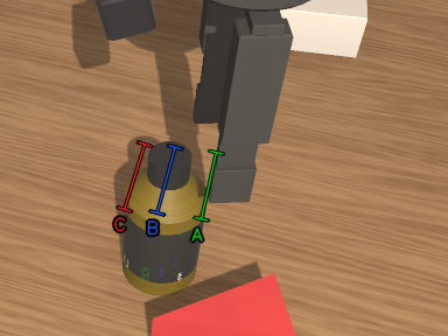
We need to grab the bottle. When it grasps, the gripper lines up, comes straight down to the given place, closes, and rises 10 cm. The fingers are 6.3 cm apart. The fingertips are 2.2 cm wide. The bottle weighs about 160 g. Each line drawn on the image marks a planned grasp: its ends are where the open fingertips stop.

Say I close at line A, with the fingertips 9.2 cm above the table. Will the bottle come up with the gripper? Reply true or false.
false
